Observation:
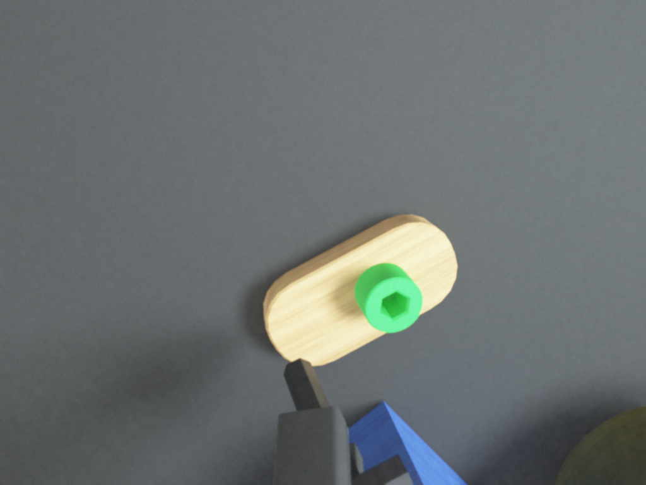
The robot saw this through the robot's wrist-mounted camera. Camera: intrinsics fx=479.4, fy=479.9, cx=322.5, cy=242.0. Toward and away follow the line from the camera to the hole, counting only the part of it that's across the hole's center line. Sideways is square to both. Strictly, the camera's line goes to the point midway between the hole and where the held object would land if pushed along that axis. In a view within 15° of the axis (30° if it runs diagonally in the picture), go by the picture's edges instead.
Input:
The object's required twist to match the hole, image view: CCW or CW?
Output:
CCW
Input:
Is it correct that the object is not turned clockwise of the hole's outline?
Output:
No
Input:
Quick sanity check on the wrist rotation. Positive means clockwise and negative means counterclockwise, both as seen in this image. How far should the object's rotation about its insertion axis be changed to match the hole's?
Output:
-6°
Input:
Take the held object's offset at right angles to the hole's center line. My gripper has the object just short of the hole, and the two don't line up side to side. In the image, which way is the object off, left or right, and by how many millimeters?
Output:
Left, 29 mm
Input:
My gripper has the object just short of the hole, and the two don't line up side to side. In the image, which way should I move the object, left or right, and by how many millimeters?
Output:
Right, 29 mm
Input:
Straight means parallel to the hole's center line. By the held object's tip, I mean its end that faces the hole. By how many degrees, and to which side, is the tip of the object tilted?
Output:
3° to the left
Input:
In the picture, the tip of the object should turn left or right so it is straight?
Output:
right
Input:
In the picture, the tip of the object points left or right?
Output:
left
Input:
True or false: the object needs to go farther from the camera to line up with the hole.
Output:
False
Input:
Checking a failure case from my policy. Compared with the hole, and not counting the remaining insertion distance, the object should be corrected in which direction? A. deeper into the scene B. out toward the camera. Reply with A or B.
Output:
B
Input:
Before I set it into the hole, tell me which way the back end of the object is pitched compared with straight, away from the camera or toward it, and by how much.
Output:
Away from the camera by 16°
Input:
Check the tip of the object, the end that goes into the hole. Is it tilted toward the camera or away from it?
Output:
Toward the camera
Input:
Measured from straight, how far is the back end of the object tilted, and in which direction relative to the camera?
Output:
16°, away from the camera
